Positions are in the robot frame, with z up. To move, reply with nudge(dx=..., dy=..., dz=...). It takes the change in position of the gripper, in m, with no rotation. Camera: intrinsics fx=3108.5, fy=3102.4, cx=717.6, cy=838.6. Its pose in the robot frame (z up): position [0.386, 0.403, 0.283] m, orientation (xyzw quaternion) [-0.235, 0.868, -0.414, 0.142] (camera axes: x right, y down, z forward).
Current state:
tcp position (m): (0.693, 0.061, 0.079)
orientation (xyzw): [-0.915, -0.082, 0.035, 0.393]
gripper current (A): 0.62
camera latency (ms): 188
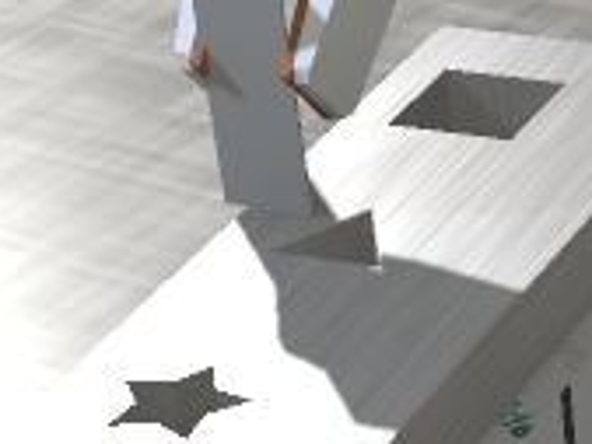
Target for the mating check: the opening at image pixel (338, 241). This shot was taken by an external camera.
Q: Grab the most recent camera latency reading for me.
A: 188 ms
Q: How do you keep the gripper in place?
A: nudge(dx=0.000, dy=0.000, dz=0.000)
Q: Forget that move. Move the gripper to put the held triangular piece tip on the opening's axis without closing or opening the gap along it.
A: nudge(dx=-0.017, dy=0.008, dz=0.000)
